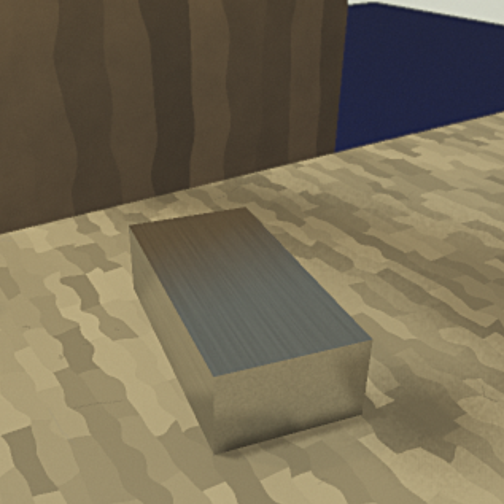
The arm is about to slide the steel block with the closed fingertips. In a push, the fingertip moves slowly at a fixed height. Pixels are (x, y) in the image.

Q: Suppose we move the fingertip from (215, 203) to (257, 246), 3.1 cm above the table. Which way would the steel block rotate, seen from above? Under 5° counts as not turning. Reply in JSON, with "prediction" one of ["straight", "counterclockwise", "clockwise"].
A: {"prediction": "clockwise"}
